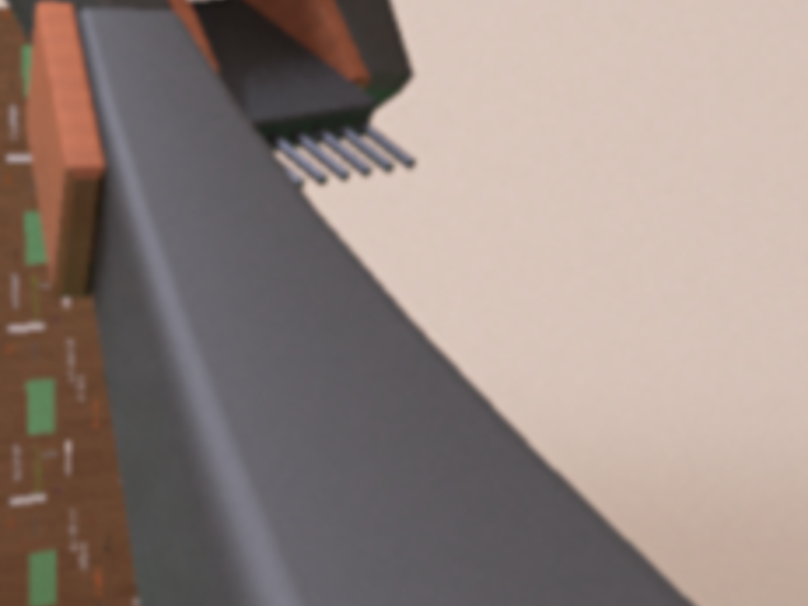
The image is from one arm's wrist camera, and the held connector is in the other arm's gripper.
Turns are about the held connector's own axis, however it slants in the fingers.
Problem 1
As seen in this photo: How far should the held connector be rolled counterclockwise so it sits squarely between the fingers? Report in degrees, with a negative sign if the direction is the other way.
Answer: -9
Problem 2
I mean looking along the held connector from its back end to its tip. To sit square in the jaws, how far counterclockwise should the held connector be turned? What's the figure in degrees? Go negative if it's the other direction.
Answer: 9
